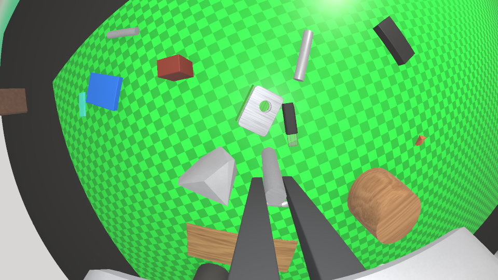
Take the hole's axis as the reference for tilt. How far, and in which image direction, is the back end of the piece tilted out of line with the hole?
4° to the left
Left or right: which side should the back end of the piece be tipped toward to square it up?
Right
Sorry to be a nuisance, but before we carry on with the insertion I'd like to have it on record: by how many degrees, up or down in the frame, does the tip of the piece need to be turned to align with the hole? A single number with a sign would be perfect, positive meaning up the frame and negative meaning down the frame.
-5°
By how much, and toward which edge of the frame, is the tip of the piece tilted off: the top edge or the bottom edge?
5° toward the top edge
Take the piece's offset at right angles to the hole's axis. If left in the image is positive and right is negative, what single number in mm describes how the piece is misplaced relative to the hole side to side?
+2.3 mm
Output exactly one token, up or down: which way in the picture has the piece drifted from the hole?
down
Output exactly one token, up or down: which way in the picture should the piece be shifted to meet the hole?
up
